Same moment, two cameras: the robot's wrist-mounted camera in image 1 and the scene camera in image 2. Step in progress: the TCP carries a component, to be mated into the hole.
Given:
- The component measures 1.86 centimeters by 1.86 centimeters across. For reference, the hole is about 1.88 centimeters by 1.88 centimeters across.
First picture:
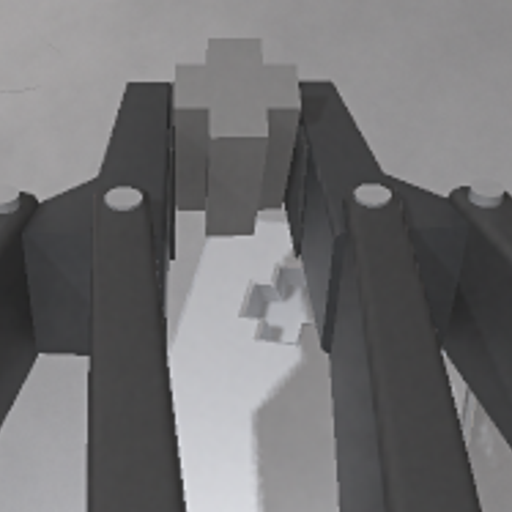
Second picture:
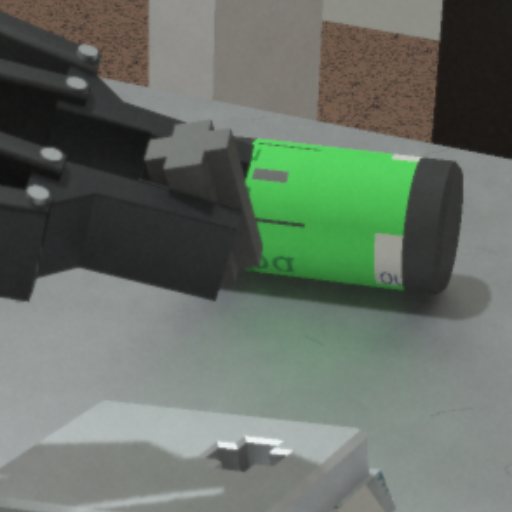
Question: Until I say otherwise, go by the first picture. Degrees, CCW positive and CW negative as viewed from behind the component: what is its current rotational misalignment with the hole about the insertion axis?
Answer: 18°
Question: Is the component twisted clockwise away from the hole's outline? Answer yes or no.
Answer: No
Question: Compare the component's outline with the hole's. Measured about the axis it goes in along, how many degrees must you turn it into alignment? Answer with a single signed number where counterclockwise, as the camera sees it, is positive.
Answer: -18 degrees
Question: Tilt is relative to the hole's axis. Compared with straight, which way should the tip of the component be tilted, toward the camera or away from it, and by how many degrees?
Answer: Toward the camera, 12°
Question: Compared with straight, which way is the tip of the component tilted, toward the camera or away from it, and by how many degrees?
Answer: Away from the camera, 12°
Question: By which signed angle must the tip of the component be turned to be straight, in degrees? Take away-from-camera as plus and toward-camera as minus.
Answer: -12°
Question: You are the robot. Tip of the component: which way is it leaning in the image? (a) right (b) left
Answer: b
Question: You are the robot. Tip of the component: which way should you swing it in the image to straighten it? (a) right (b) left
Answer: a
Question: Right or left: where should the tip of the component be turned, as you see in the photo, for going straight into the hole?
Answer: right
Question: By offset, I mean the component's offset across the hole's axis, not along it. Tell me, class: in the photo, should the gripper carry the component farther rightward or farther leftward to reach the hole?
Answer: It should carry it farther rightward.
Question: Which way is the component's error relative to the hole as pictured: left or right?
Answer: Left
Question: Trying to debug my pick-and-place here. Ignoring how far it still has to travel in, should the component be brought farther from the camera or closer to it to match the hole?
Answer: Farther
